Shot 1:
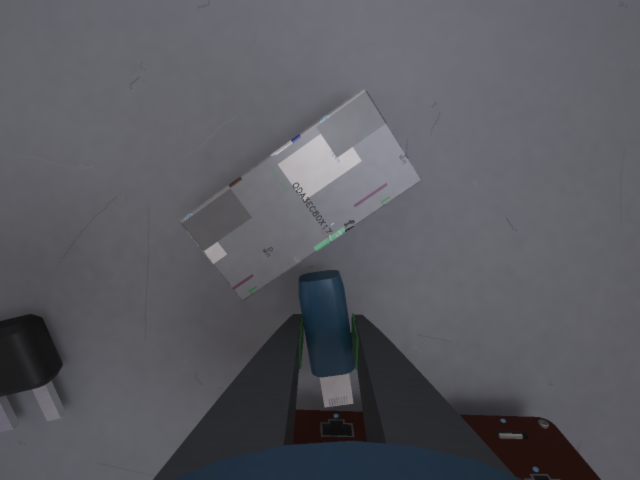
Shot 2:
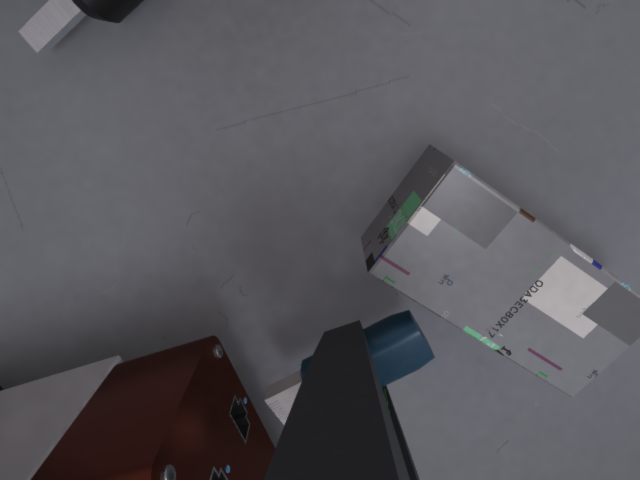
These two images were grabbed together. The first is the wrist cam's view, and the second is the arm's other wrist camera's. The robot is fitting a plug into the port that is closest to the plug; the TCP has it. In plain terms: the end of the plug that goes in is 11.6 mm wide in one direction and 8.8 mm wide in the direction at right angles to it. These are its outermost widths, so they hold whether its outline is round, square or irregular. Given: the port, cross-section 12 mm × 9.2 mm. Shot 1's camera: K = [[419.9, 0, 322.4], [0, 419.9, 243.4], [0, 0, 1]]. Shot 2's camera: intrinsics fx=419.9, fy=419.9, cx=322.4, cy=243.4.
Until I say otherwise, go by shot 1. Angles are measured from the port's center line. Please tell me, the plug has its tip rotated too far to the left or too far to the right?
Too far to the right.

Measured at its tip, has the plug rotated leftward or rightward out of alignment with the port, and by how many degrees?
Rightward, 11.5°

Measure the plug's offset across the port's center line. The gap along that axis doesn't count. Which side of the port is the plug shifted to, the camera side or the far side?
The far side, 2 mm.

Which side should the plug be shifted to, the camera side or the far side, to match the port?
The camera side, 2 mm.
